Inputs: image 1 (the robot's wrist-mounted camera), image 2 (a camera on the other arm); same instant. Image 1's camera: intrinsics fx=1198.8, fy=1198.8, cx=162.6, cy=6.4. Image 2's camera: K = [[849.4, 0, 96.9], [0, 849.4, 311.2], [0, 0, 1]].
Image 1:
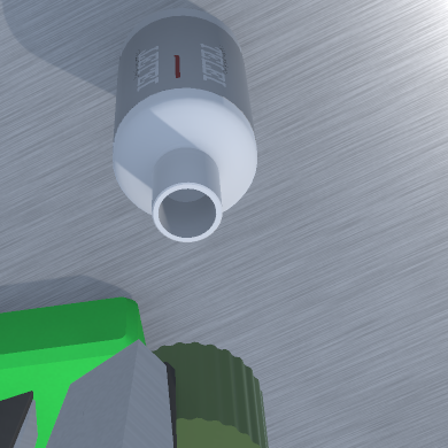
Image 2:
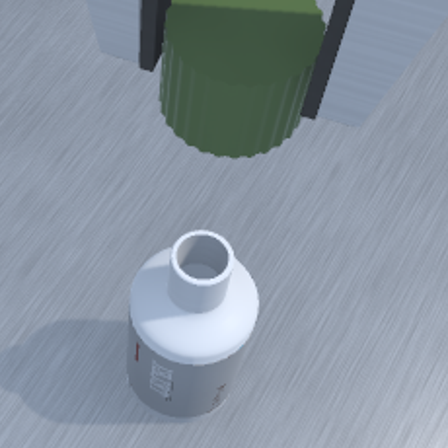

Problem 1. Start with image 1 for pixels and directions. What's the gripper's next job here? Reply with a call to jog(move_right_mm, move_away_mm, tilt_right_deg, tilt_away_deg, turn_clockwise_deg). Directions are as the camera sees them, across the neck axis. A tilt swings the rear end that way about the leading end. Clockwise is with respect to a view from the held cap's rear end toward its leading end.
jog(0.8, -0.4, 0, 0, 0)

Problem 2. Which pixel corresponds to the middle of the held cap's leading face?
(188, 401)

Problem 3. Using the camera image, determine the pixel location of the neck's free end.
(187, 213)

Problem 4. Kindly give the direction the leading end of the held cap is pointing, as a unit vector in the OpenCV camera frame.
[0.00, -0.40, 0.92]

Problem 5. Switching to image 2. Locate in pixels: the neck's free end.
(202, 256)

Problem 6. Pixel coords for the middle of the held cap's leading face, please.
(230, 99)

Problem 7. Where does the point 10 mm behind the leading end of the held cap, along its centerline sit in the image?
(241, 46)

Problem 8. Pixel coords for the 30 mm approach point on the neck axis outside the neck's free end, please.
(222, 155)

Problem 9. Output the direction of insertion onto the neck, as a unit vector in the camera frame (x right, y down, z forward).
[0.01, 0.44, 0.90]

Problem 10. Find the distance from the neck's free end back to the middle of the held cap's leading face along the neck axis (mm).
43 mm

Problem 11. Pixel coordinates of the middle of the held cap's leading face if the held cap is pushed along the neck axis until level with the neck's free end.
(200, 260)

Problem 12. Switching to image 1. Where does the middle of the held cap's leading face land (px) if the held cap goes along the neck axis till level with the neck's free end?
(182, 215)

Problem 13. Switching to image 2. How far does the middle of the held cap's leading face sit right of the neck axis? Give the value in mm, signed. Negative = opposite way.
0

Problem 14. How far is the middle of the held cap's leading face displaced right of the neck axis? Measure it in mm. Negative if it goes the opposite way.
0
